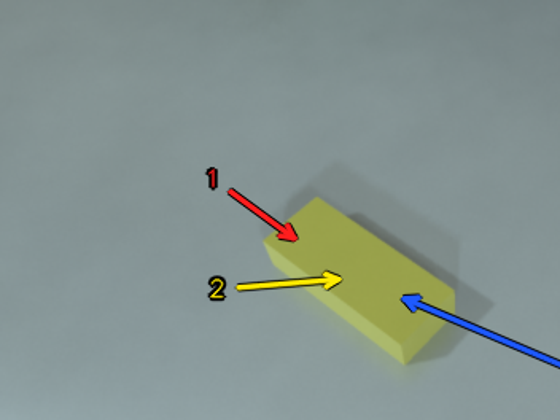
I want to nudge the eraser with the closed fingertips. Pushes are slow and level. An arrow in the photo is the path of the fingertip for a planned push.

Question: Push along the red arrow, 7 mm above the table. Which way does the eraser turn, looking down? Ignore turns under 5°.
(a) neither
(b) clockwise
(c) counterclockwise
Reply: a
